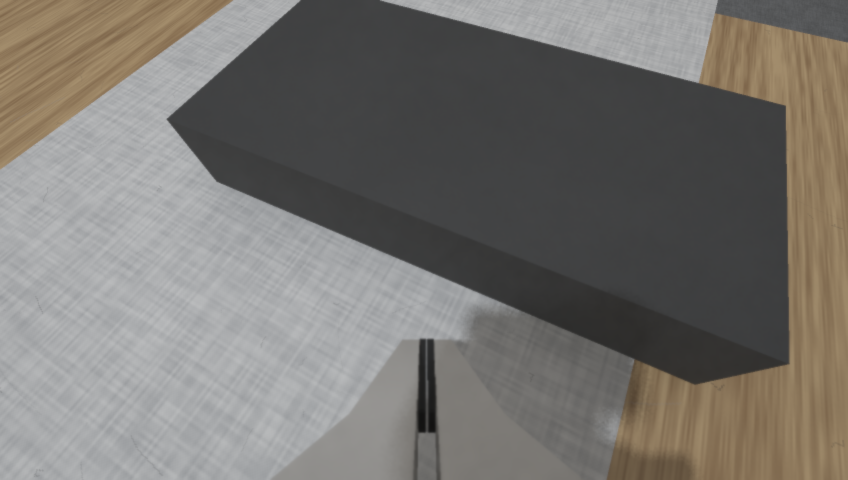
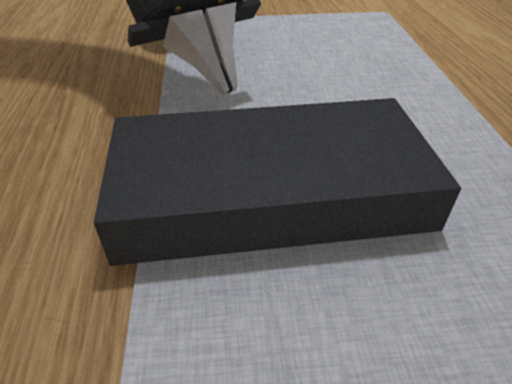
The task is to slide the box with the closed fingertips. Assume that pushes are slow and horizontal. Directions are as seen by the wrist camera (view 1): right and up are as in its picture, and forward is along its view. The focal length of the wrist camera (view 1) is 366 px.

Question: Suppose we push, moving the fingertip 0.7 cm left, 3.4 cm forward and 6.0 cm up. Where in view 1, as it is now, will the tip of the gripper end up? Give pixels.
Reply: [404, 140]

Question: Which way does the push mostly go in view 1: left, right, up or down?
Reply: up

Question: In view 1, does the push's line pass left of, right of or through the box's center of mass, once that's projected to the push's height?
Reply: Left of it

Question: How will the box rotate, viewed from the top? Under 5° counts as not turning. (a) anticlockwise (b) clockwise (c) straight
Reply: b

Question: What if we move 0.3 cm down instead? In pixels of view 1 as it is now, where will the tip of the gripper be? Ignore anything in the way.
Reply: [426, 360]
